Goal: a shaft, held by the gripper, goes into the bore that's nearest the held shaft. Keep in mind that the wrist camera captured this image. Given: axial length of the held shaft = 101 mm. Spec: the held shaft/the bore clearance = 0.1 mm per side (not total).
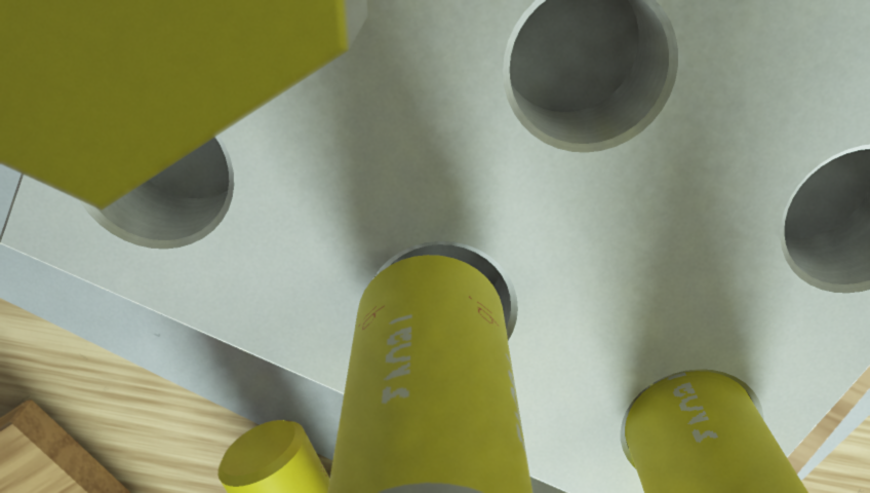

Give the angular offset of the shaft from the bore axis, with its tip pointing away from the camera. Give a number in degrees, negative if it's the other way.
-1.5

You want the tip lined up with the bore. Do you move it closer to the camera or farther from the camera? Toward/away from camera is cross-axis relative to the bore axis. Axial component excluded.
farther

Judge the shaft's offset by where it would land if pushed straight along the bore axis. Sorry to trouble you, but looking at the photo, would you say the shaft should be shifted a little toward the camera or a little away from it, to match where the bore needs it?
away

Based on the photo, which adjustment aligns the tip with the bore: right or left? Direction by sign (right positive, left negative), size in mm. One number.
2

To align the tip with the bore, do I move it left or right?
right

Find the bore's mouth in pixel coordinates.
(441, 311)

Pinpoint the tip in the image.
(430, 314)

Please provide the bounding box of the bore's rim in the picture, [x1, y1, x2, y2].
[371, 247, 510, 370]

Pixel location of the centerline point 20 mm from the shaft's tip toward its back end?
(430, 378)

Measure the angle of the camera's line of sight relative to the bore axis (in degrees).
28.9

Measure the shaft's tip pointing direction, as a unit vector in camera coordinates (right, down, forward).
[-0.01, -0.43, 0.90]

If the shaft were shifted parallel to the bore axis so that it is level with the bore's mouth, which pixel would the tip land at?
(430, 300)

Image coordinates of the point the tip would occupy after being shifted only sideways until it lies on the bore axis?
(441, 325)

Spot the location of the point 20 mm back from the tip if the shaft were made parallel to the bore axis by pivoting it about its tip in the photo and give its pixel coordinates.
(429, 375)
